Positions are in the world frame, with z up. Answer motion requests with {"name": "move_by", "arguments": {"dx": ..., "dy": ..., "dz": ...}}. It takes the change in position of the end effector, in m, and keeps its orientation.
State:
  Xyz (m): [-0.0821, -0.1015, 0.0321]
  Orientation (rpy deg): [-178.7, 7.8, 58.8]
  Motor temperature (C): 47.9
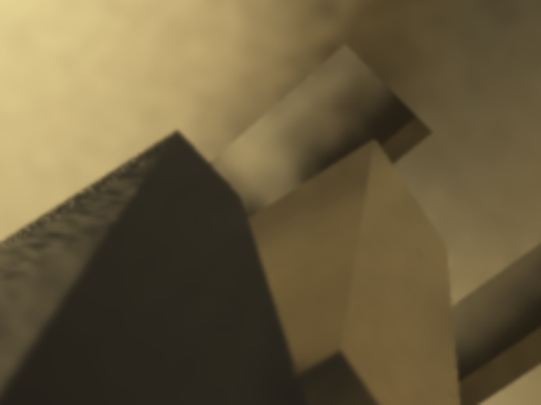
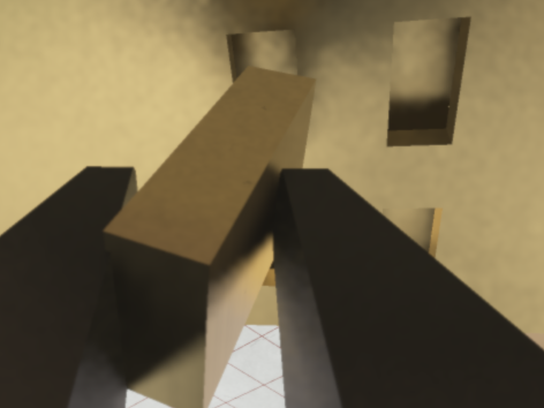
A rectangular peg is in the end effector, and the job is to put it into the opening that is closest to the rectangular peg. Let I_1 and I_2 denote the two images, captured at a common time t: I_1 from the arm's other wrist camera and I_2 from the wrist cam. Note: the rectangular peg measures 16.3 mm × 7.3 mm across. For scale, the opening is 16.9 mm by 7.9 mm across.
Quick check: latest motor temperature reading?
47.9 C

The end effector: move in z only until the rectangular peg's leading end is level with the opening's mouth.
{"name": "move_by", "arguments": {"dx": 0.0000, "dy": 0.0000, "dz": -0.0081}}

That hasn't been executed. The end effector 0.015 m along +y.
{"name": "move_by", "arguments": {"dx": 0.0000, "dy": 0.0150, "dz": 0.0000}}
